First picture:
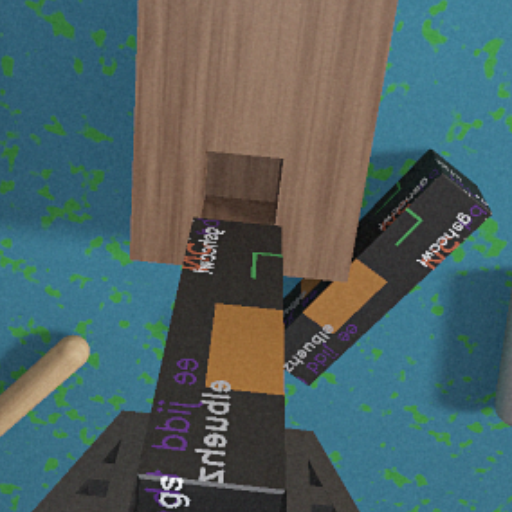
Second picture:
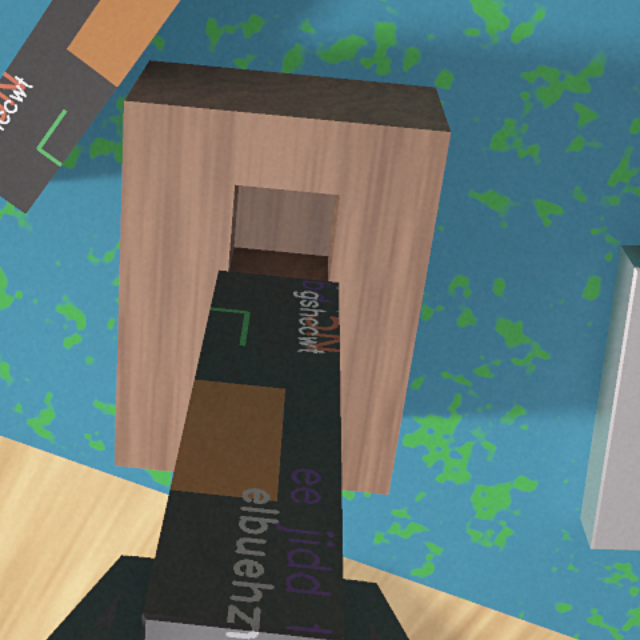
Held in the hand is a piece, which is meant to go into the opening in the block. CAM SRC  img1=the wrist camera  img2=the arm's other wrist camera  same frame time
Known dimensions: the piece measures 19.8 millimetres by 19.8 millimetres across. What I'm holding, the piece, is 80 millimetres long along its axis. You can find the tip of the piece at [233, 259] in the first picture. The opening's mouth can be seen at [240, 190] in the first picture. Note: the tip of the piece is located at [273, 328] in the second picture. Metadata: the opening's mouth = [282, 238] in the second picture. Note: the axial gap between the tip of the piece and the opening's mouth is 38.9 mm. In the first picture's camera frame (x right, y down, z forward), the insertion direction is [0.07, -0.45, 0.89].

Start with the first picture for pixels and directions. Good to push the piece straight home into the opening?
Yes. It's lined up and straight, so push it straight in.
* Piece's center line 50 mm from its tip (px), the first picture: [219, 398]
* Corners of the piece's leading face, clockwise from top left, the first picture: [195, 218], [280, 226], [270, 299], [189, 291]
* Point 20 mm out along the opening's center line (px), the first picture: [237, 223]
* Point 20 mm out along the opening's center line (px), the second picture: [278, 280]
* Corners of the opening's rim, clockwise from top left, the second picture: [234, 184], [340, 195], [328, 290], [227, 280]
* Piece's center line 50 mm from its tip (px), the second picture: [254, 513]
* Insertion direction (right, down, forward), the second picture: [0.07, -0.45, 0.89]
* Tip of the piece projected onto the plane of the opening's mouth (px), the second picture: [282, 238]
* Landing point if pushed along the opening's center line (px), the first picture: [240, 190]
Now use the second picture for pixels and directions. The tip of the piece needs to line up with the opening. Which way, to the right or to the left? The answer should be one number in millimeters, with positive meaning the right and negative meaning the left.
0.0
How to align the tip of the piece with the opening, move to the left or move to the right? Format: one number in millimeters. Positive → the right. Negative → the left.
0.0
